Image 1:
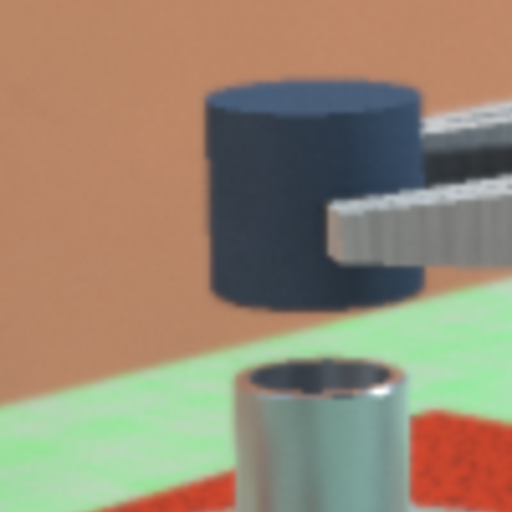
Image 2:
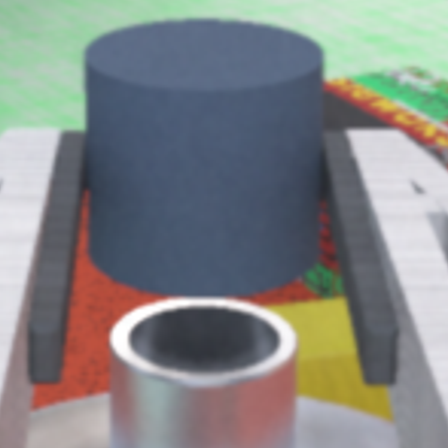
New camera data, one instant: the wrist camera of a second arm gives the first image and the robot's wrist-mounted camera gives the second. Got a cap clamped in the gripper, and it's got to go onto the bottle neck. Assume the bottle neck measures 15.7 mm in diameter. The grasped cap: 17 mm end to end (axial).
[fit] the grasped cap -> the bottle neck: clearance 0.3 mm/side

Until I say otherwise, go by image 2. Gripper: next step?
It's lined up and straight, so guide it straight on.
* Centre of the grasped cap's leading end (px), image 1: (318, 290)
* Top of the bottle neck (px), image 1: (320, 376)
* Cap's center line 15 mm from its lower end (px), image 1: (313, 120)
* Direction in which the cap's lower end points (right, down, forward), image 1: [0.01, 0.96, 0.28]
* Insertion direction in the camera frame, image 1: [0.01, 0.96, 0.28]
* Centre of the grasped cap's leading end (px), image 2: (203, 251)
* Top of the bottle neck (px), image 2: (203, 337)
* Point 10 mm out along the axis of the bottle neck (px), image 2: (204, 226)
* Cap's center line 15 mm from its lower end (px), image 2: (204, 77)
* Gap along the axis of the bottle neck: 7.8 mm
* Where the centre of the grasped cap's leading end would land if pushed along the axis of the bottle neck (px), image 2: (202, 337)
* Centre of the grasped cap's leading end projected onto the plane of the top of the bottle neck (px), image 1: (320, 376)
